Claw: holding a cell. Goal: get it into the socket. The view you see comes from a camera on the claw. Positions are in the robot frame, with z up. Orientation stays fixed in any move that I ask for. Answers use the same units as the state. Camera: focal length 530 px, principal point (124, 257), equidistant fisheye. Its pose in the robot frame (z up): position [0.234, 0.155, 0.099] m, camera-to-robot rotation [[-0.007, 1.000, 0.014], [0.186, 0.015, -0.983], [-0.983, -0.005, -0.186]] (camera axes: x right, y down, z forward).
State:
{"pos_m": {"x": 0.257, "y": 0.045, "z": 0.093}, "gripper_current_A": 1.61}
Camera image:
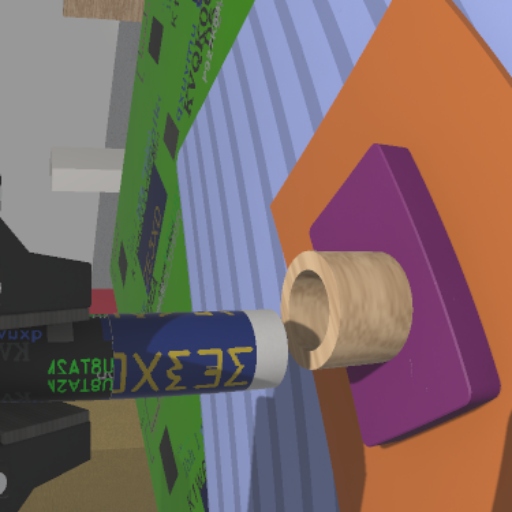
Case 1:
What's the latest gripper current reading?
1.61 A

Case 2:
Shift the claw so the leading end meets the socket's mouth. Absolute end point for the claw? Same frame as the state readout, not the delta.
{"x": 0.248, "y": 0.046, "z": 0.084}
